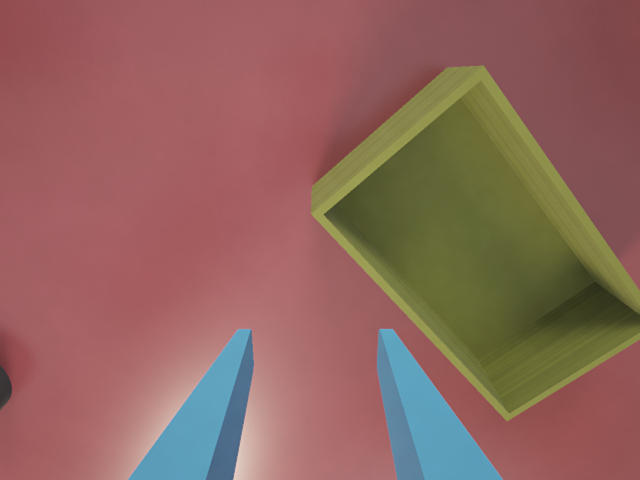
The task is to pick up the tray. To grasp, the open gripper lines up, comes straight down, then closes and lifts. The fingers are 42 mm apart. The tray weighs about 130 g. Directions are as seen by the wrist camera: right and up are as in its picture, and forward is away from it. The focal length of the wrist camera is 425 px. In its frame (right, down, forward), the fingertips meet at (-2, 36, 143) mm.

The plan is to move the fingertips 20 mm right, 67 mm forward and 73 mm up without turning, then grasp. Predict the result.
It's held firmly, and lifts cleanly.

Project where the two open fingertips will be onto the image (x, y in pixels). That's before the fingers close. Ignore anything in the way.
(315, 164) and (400, 164)

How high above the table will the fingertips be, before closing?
31 mm
